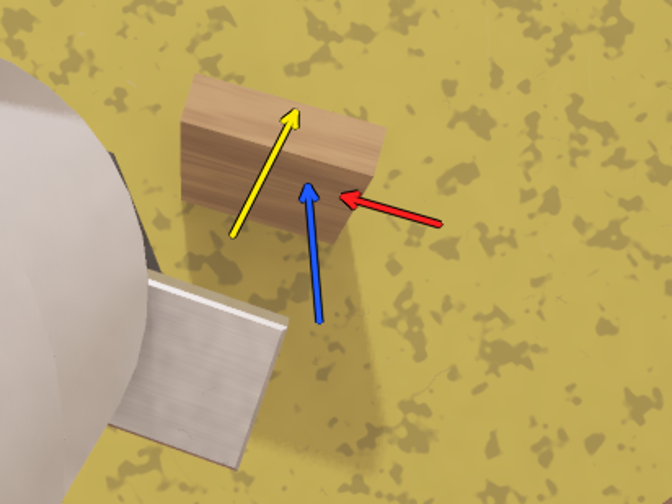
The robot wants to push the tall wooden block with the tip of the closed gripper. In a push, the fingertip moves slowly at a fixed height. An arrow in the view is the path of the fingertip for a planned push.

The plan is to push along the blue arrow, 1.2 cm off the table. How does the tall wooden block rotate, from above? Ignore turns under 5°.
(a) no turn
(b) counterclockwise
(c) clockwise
b
